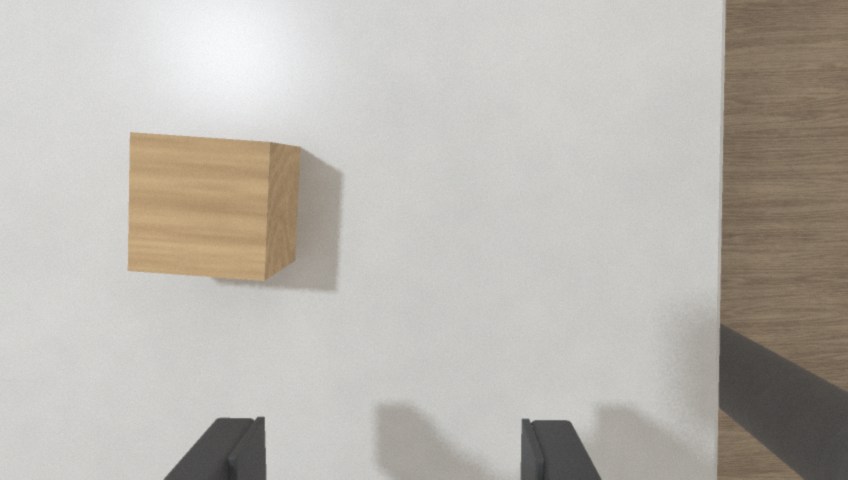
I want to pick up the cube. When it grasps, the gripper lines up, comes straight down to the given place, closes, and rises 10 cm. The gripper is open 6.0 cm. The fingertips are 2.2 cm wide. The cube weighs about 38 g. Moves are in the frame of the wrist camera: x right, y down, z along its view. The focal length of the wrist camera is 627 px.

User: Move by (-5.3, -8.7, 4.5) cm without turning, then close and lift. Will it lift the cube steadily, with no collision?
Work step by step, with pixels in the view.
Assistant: Open fingertips: (133, 128) and (326, 128)
Their height above the table: 2.3 cm
Way in: clear.
The fingers overlap it by 1.7 cm from their tips.
Width at the pads: 4.0 cm
Once gripped, the pads press on it head-on.
Weight: about 38 g
Center of mass: (221, 203), 1.8 cm horizontally from the middle of where it's gripped
The pads can hold that.
Answer: Yes

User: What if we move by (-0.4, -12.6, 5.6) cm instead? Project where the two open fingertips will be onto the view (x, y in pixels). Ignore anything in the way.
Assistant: (297, 13) and (481, 12)

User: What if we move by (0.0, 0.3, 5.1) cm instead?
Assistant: (306, 413) and (495, 414)

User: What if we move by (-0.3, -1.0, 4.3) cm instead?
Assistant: (291, 377) and (487, 379)
